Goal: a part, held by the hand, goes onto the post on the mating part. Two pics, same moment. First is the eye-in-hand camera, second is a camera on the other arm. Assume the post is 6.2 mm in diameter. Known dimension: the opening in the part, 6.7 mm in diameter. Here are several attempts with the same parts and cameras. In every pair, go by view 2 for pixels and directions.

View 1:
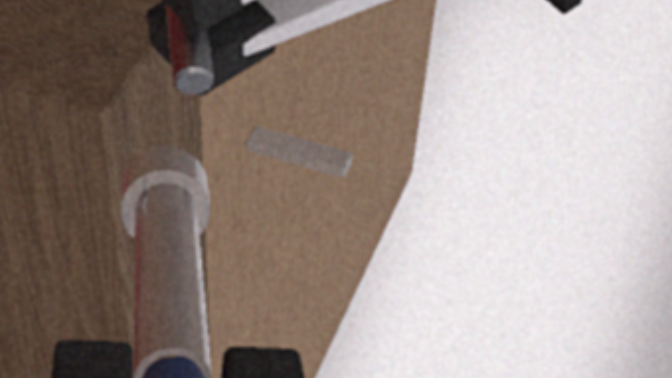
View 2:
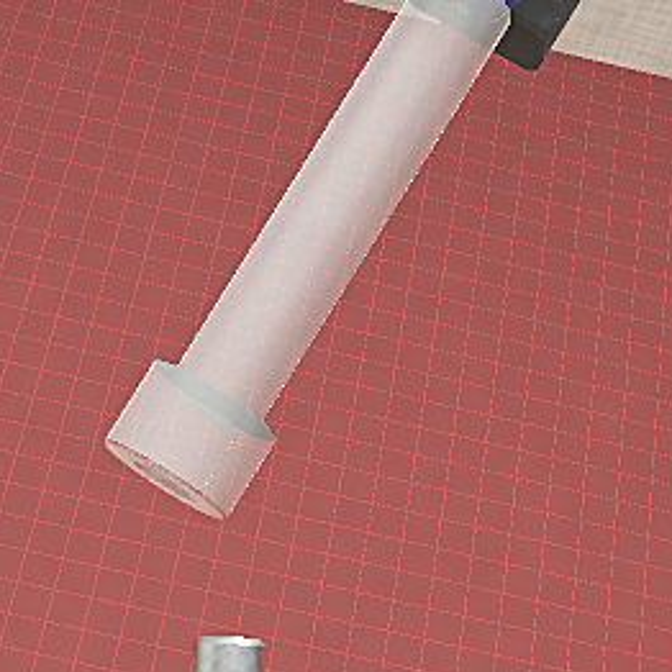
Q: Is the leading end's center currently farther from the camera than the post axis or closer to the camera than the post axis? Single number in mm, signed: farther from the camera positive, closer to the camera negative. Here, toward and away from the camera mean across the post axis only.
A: 6

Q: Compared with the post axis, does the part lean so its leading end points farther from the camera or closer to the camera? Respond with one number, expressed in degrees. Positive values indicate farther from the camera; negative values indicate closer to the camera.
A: -2
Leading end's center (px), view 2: (164, 481)
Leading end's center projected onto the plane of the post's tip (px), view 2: (157, 635)
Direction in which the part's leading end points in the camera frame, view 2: [-0.53, 0.85, -0.03]
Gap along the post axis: 14 mm

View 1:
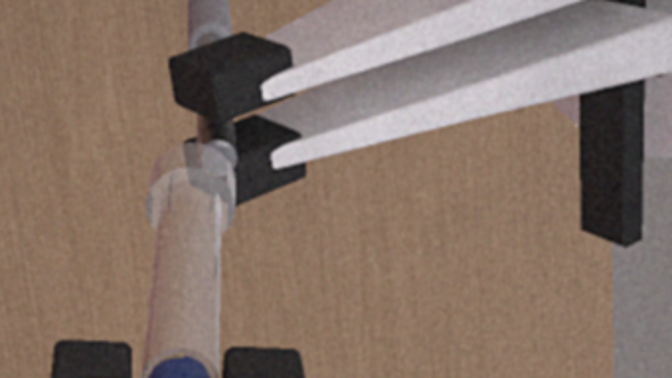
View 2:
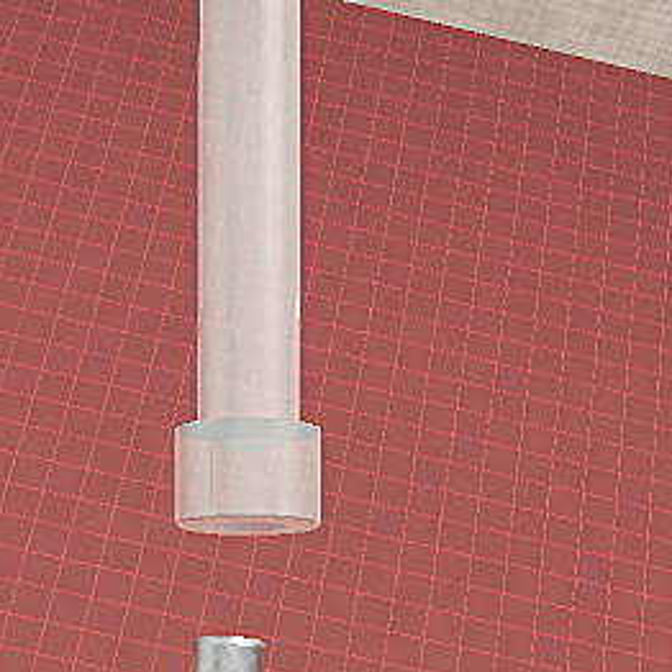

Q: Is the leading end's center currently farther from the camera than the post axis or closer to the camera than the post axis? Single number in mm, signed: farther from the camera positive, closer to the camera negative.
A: 4

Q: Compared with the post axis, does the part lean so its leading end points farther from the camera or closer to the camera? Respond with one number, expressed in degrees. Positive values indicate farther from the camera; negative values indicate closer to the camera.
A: -2
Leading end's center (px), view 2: (248, 526)
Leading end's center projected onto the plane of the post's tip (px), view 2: (242, 639)
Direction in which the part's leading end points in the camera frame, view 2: [0.00, 1.00, -0.02]
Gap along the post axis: 10 mm

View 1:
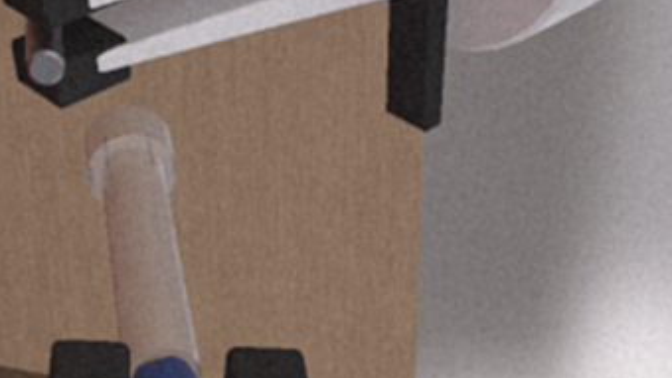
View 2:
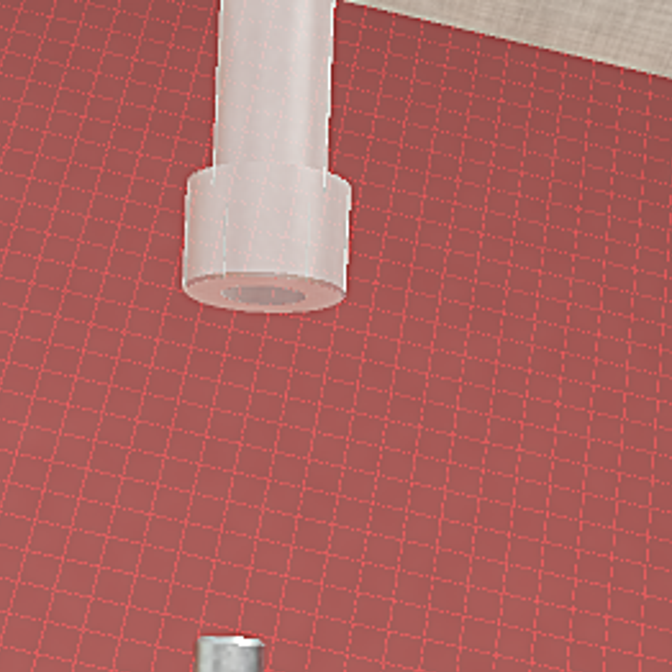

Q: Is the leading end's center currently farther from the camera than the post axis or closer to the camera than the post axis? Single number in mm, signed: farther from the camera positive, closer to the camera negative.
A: -11

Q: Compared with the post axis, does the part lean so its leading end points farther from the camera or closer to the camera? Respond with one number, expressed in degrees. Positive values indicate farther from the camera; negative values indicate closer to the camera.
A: 0
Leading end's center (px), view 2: (263, 295)
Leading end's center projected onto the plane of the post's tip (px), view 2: (247, 636)
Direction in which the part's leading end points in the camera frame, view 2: [-0.05, 1.00, 0.02]
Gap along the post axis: 27 mm

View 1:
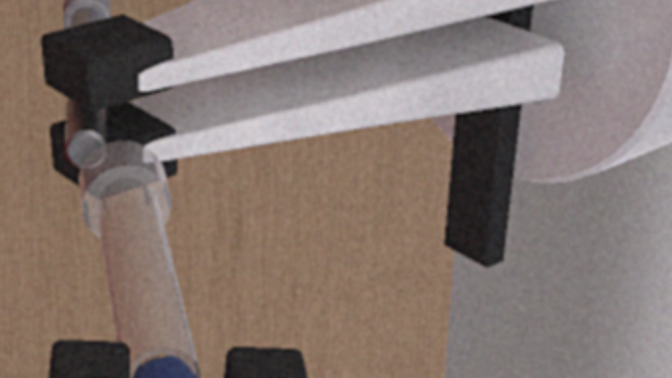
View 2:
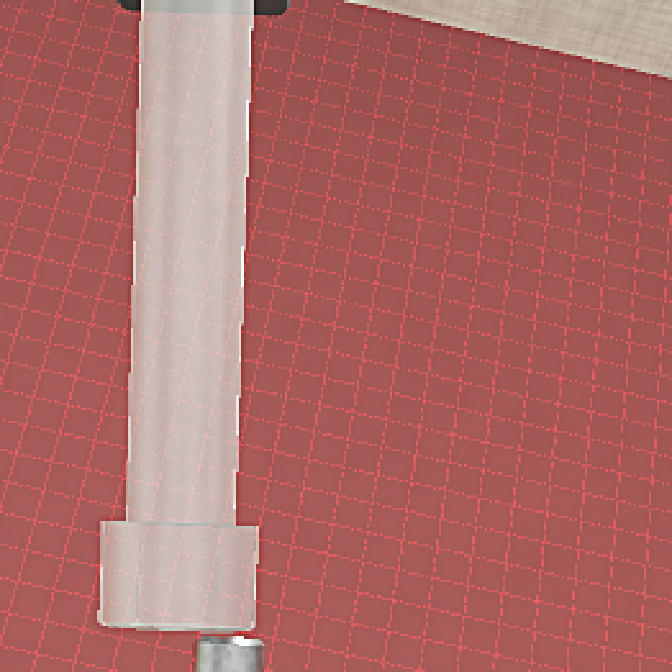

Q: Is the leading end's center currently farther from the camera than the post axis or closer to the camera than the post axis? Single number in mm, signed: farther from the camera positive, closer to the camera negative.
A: -5

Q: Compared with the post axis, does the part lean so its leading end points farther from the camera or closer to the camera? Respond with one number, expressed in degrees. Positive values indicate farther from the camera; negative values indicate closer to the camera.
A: 4
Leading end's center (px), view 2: (177, 627)
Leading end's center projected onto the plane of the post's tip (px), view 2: (176, 634)
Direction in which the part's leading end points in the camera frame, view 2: [-0.04, 1.00, 0.09]
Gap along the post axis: 1 mm

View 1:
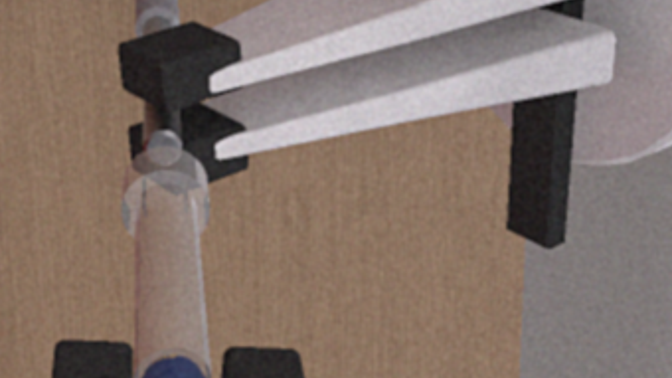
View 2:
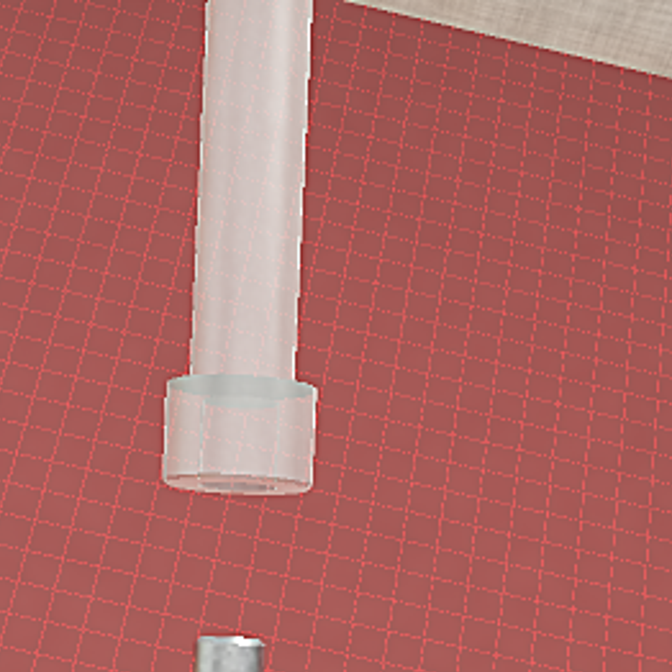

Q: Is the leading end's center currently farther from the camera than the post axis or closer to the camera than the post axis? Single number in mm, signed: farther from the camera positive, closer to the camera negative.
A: 0

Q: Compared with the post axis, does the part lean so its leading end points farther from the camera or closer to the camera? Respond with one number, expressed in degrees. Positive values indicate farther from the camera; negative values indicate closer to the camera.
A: 0
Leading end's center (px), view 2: (237, 486)
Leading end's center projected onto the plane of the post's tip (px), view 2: (230, 637)
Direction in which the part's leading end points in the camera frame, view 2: [-0.05, 1.00, 0.02]
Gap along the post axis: 13 mm

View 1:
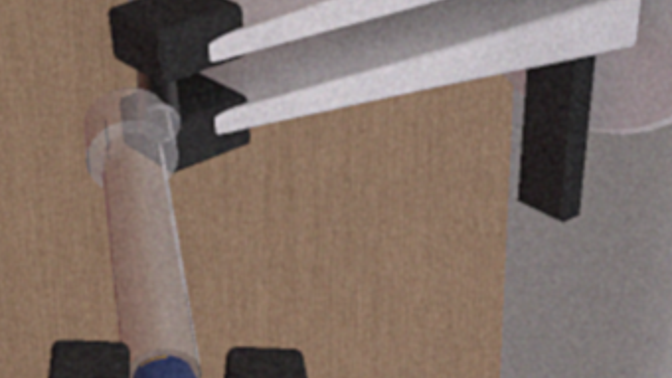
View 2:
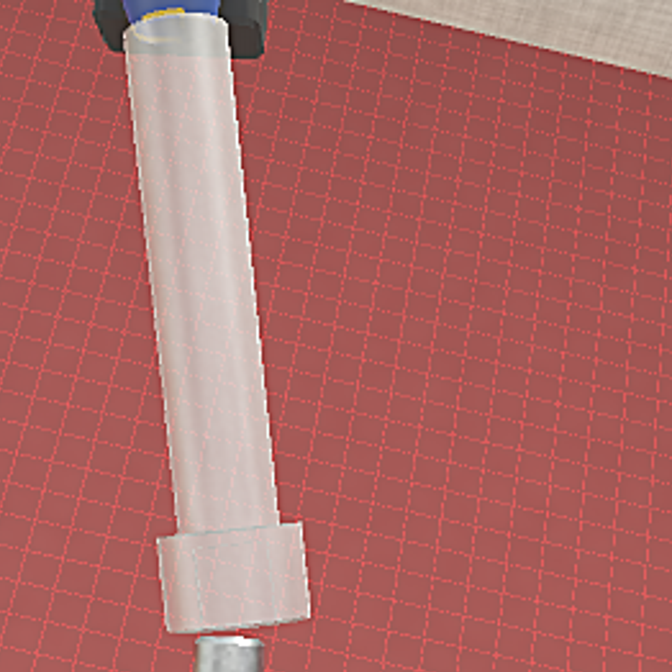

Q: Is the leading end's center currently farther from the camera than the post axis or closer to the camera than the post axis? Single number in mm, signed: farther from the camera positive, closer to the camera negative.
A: 5

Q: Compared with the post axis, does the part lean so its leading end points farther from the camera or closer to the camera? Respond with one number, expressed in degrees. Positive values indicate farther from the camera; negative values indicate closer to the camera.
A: 4
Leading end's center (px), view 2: (239, 626)
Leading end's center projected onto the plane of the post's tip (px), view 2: (238, 639)
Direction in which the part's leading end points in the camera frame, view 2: [0.11, 0.99, 0.08]
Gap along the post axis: 1 mm
